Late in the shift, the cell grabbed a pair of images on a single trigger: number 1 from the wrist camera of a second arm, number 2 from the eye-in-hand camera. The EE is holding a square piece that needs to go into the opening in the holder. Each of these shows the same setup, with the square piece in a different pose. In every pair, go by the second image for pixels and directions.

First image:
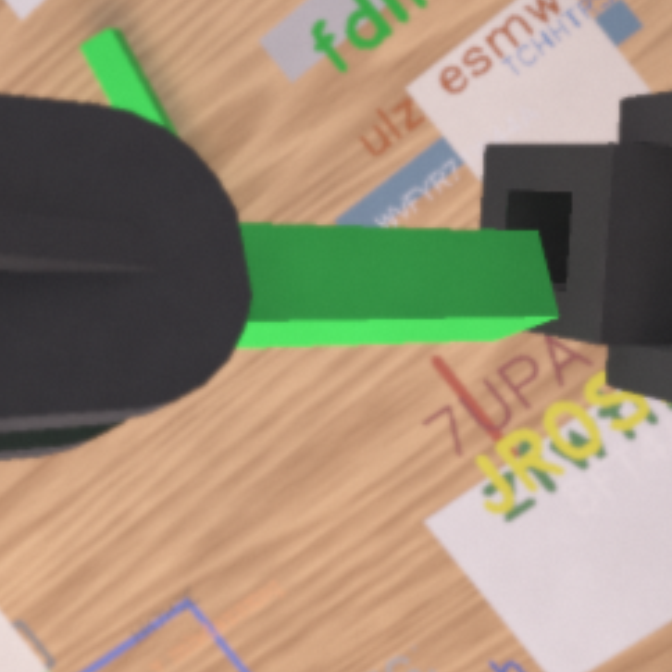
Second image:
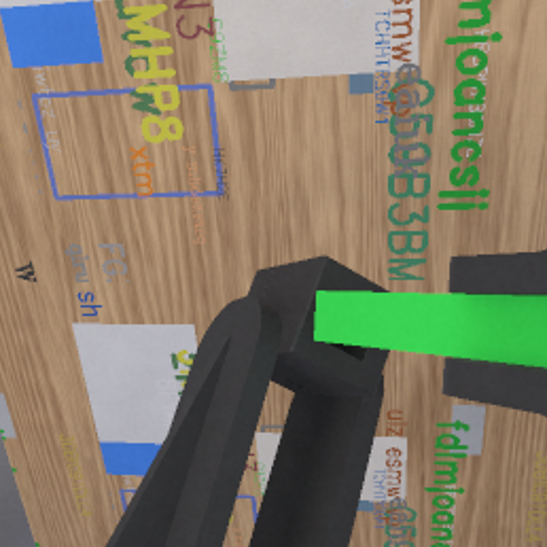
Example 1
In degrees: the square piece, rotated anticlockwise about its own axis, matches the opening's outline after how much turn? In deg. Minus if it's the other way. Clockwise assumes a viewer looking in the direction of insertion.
-22.8
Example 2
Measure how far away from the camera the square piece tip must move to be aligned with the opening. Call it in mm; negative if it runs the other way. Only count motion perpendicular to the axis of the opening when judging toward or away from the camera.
4.3

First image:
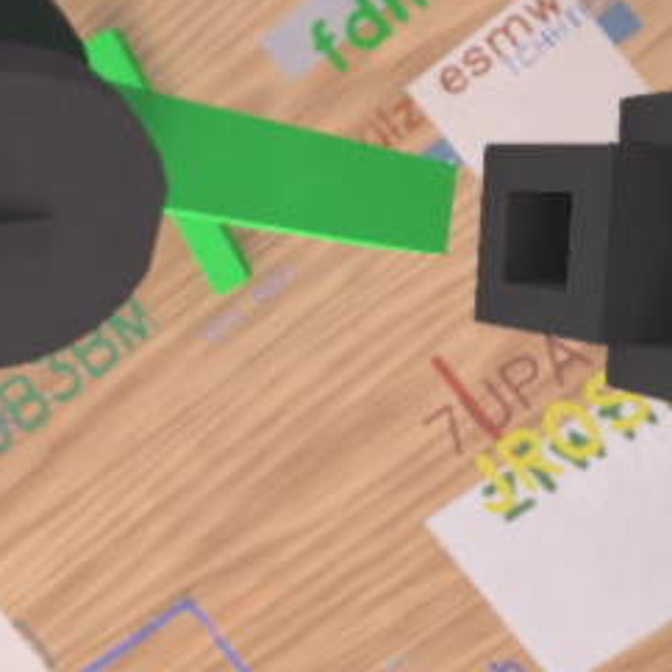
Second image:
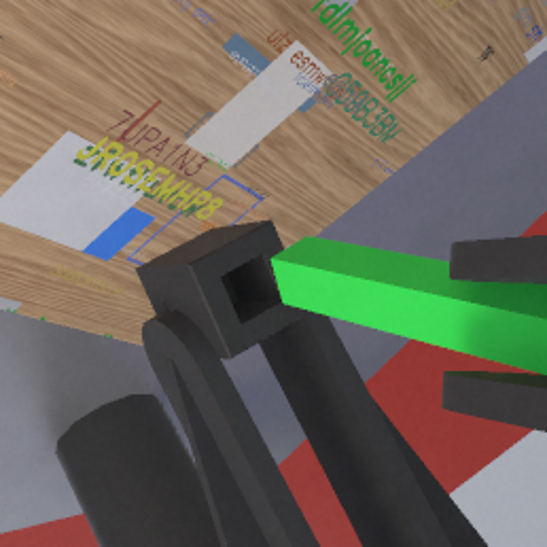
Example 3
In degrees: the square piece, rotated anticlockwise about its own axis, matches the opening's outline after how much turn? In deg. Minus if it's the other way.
-0.6
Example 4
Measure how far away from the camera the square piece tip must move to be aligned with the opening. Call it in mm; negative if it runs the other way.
-1.1

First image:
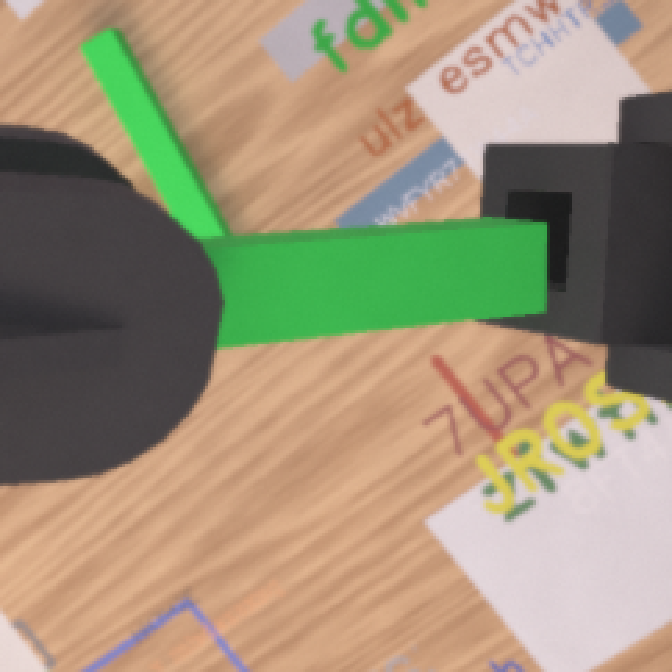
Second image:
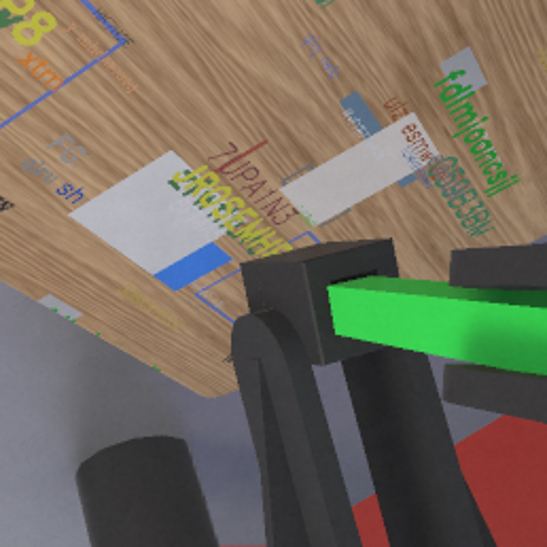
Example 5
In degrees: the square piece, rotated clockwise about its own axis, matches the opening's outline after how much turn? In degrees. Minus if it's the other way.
-1.4
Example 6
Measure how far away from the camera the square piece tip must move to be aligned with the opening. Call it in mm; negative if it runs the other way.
2.3

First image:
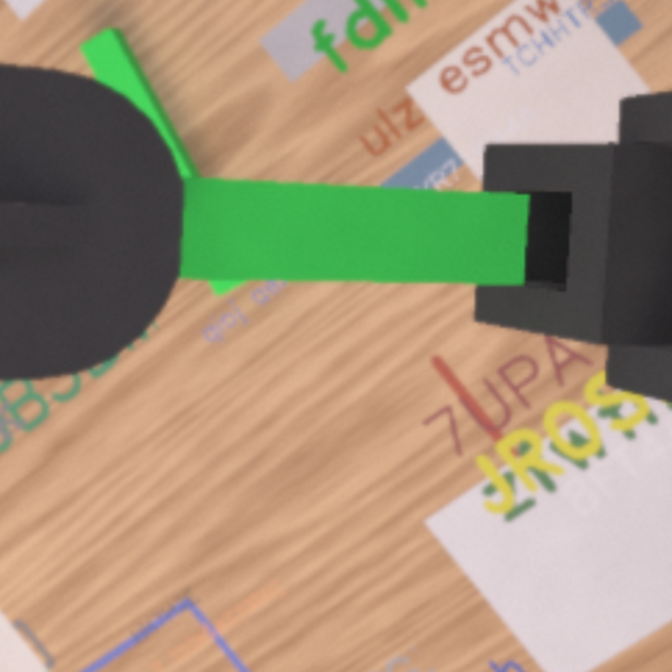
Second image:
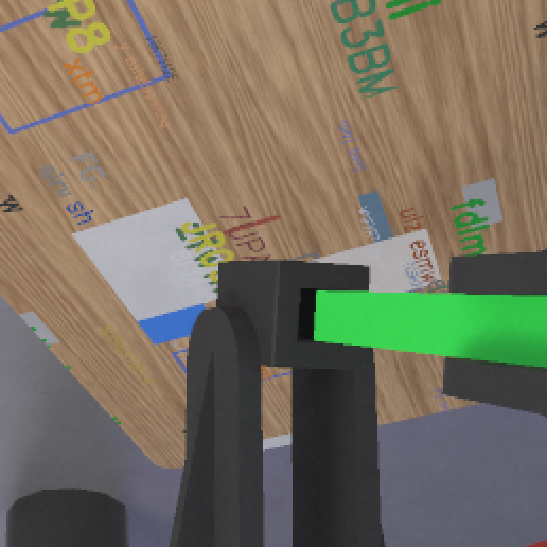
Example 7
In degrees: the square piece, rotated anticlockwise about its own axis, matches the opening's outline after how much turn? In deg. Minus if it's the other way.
0.0
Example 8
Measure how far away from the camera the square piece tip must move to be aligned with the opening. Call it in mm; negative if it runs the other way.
0.0
